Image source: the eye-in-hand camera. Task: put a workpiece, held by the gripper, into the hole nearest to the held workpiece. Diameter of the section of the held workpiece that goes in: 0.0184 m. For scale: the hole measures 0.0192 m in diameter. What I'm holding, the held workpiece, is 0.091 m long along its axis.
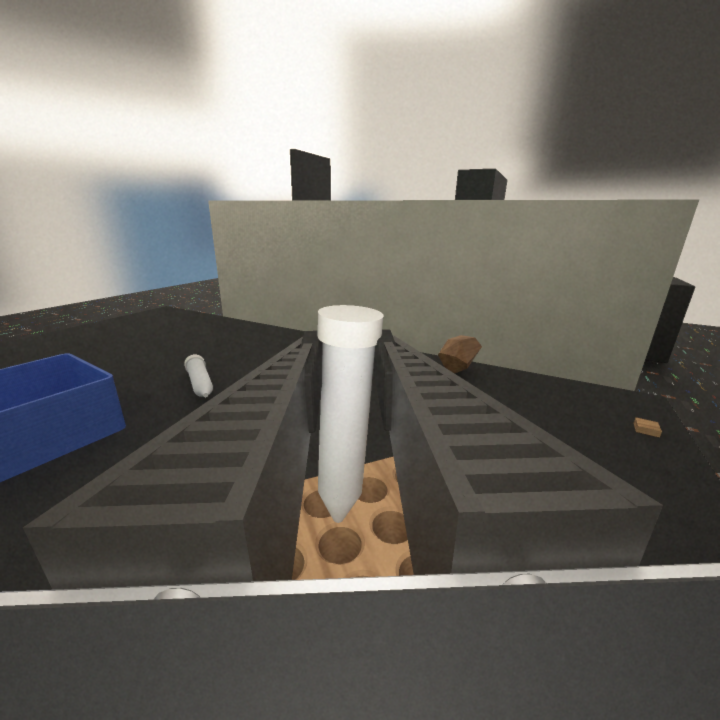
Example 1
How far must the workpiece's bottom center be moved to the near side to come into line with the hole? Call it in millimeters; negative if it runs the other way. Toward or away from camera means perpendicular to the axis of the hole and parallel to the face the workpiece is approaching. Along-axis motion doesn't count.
0.4

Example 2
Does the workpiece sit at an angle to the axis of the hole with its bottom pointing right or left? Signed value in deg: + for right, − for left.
-3

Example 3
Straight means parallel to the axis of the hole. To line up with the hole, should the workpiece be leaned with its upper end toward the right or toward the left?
Its upper end should be leaned toward the left.
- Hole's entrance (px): (340, 541)
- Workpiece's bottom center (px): (338, 518)
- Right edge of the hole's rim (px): (361, 541)
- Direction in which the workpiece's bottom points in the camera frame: [-0.07, 0.93, 0.36]
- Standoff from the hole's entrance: 13.3 mm
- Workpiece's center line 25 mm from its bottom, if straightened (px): (337, 471)
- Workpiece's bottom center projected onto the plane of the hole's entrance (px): (338, 541)
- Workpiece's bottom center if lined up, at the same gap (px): (340, 519)
